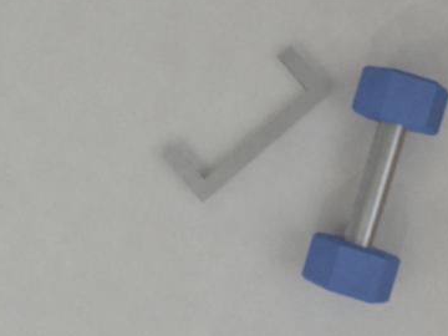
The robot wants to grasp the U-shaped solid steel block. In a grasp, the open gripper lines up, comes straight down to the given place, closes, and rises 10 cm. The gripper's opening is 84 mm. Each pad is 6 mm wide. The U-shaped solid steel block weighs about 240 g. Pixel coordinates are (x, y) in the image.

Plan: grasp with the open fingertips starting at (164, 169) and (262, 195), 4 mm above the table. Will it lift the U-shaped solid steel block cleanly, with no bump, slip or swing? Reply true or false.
false
